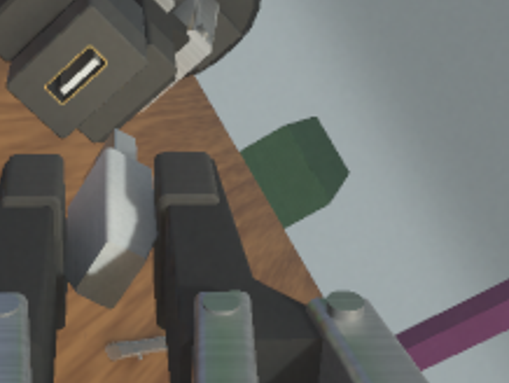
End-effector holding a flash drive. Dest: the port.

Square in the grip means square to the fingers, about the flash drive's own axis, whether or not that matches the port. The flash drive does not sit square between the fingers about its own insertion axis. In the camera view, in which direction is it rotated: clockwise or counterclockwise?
Clockwise
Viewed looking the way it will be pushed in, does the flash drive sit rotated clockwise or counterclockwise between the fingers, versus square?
clockwise
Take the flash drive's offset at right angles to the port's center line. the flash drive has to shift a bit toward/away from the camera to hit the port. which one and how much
toward, 7.3 mm
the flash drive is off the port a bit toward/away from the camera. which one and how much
away, 7.3 mm
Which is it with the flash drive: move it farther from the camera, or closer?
Move it closer to the camera, 7.3 mm.
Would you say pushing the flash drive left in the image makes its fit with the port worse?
No
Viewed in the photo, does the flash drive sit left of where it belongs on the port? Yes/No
No
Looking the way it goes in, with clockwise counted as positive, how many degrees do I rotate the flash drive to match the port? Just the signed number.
+17
